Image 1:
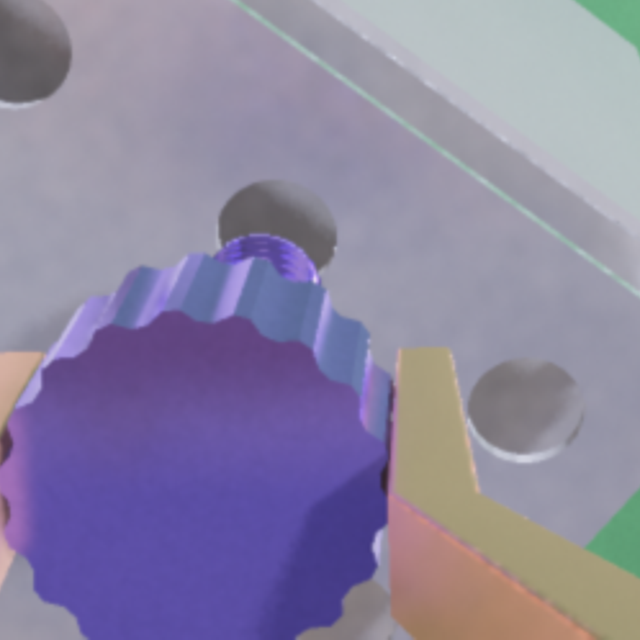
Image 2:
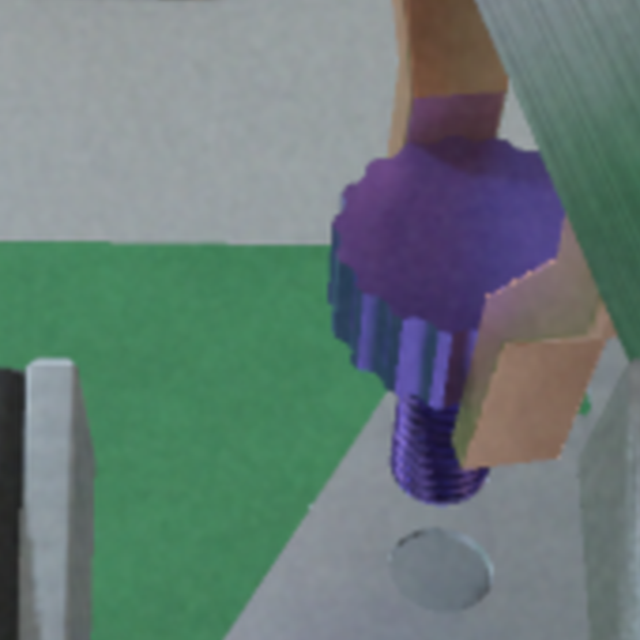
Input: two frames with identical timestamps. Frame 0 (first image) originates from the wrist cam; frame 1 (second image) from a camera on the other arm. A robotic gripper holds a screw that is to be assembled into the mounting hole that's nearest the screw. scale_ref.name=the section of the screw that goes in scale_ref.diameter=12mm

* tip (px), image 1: [261, 289]
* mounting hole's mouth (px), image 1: [276, 236]
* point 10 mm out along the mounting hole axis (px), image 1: [266, 275]
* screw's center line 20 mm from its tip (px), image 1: [231, 381]
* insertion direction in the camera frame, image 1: [0.00, -0.28, 0.96]
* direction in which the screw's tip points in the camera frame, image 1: [0.01, -0.22, 0.98]
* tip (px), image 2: [439, 468]
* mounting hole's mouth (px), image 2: [441, 569]
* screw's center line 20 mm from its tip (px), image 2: [456, 354]
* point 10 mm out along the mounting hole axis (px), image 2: [453, 521]
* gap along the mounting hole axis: 19.7 mm
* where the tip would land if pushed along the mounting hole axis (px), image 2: [415, 566]
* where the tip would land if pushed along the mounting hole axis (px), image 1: [283, 209]

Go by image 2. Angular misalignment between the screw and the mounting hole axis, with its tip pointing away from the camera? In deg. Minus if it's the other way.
2

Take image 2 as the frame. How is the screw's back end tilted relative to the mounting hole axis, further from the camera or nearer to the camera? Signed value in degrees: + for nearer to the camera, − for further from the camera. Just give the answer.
2

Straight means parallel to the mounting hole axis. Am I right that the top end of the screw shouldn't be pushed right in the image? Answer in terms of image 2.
No

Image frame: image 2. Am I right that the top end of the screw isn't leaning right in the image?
Yes

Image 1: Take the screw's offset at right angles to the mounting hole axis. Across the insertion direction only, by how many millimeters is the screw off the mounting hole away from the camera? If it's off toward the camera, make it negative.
-3.3 mm

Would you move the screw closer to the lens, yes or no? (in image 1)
No
